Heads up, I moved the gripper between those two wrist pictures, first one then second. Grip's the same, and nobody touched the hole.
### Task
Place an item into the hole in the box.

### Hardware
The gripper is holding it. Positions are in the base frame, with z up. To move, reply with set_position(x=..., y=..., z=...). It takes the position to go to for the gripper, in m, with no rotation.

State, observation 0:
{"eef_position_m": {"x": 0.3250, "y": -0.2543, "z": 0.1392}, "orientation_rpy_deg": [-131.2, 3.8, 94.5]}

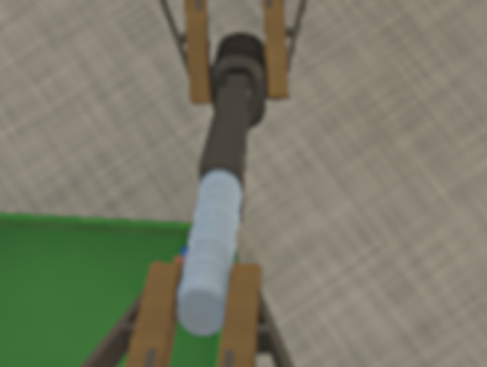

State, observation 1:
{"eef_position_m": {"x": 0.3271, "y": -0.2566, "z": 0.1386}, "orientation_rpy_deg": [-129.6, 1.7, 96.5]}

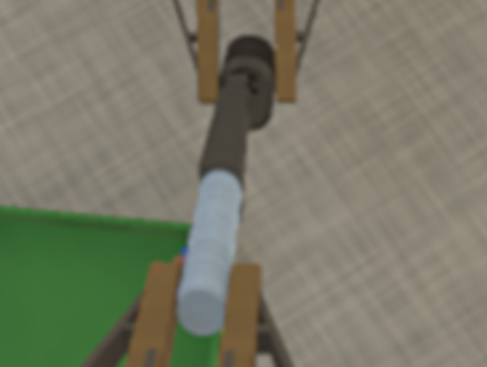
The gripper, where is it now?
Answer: {"x": 0.3271, "y": -0.2566, "z": 0.1386}
